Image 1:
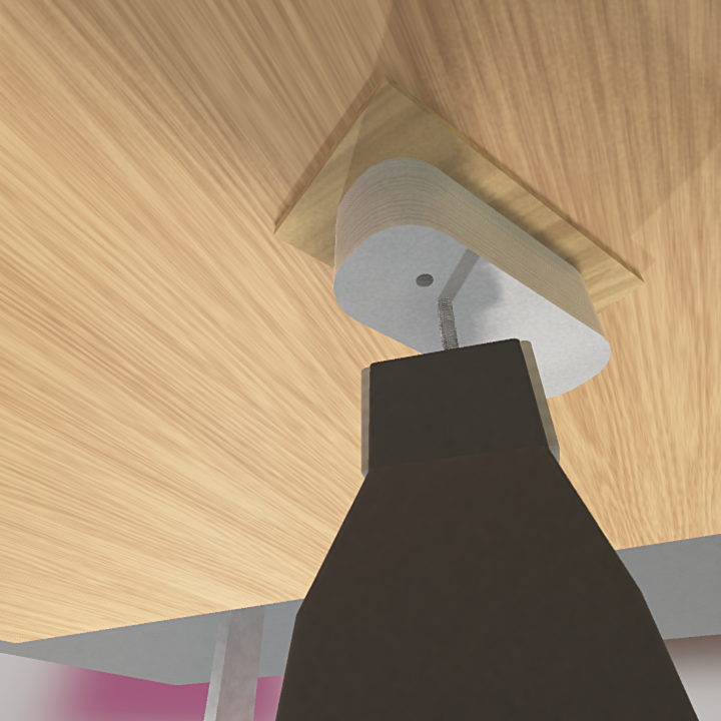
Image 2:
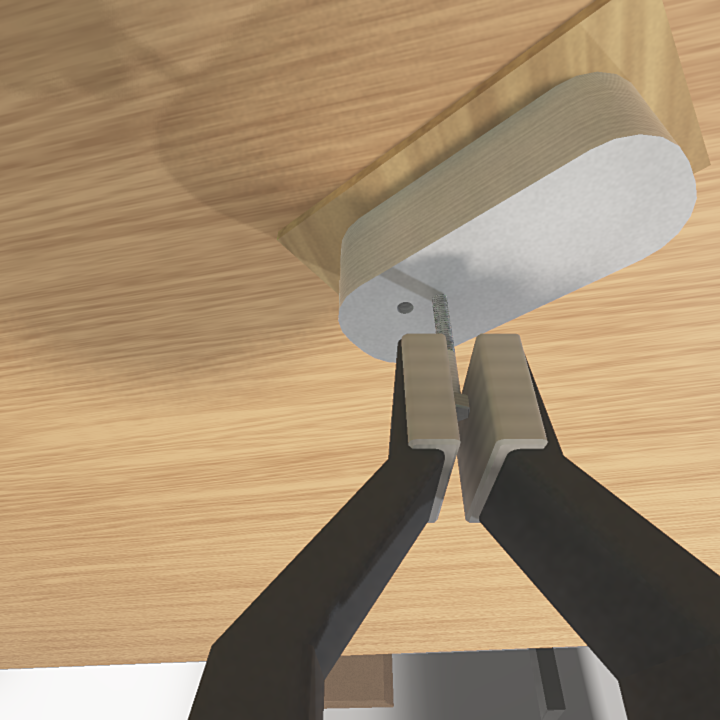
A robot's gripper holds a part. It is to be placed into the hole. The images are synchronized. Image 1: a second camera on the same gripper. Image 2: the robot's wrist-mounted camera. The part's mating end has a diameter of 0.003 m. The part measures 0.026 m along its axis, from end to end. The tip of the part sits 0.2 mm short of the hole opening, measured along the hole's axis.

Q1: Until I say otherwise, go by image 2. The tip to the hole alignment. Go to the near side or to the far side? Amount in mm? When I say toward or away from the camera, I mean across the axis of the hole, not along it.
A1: far side, 1.5 mm
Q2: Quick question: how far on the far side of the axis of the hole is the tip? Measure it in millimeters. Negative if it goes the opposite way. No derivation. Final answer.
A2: -1.5
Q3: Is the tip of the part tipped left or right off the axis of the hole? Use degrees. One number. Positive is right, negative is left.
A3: 0
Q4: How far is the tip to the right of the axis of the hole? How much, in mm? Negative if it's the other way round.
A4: 6.7
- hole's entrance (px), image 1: [424, 280]
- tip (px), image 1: [443, 302]
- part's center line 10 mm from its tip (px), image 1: [449, 341]
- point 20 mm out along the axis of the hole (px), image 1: [434, 365]
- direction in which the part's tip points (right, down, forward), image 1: [0.00, -0.77, 0.64]
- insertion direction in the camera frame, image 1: [0.00, -0.77, 0.63]
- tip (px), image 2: [439, 299]
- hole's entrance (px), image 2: [405, 307]
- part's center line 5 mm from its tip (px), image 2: [442, 317]
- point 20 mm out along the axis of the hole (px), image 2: [411, 391]
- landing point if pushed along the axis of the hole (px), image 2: [439, 298]
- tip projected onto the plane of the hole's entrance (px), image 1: [443, 301]
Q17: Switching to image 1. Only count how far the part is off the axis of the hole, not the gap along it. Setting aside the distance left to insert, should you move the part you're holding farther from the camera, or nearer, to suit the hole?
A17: Nearer
